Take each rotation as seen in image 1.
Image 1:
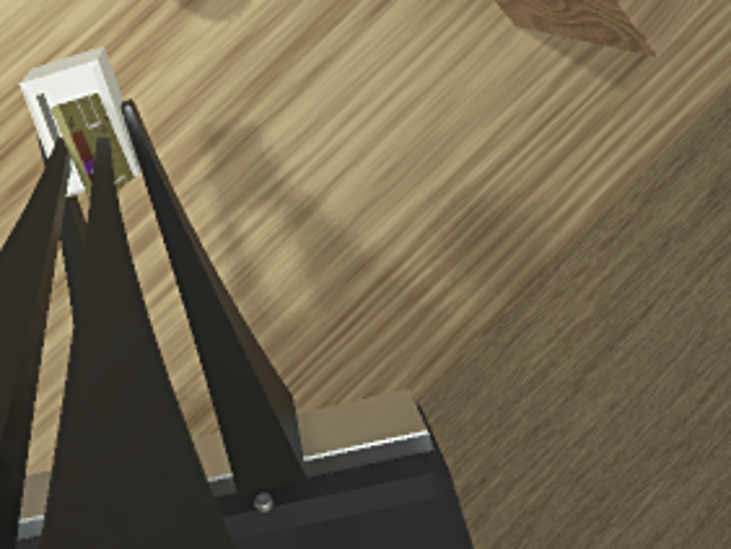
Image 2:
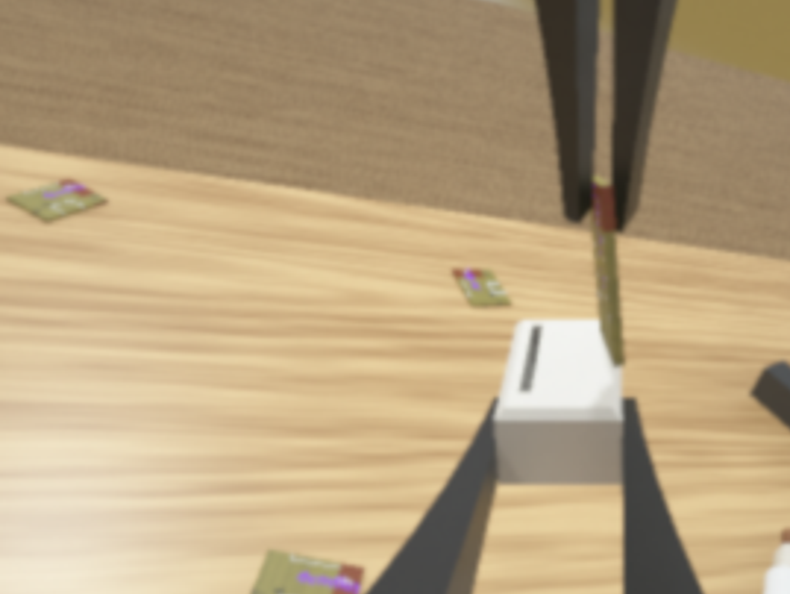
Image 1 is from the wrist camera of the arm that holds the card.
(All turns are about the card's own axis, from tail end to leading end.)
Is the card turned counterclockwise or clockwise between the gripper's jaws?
counterclockwise
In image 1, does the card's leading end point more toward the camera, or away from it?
away
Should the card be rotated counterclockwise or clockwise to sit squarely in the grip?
clockwise
